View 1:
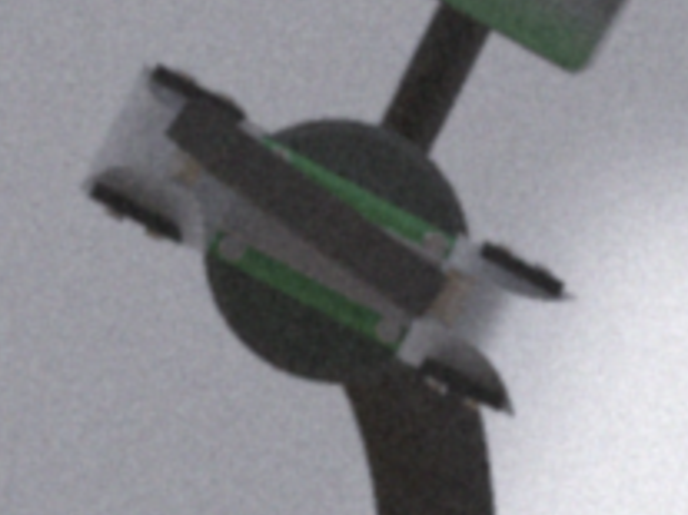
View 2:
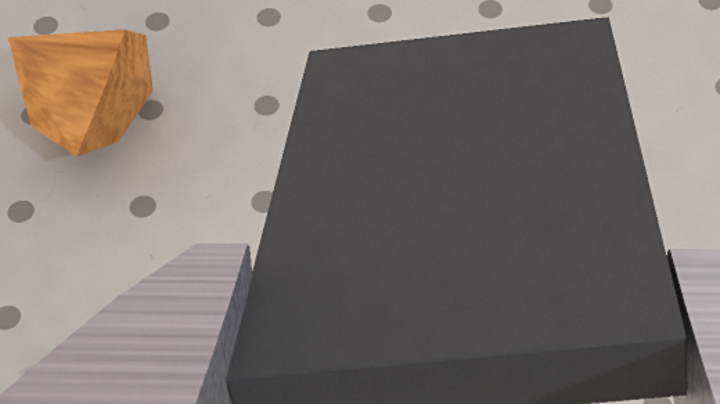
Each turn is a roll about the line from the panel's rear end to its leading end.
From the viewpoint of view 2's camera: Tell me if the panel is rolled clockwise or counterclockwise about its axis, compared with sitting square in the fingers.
Counterclockwise
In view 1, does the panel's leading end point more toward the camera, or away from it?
Toward
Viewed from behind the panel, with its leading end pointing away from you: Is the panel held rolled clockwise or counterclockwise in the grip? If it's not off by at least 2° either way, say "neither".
Counterclockwise
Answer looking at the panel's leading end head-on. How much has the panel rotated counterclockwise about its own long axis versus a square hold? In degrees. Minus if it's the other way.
-7
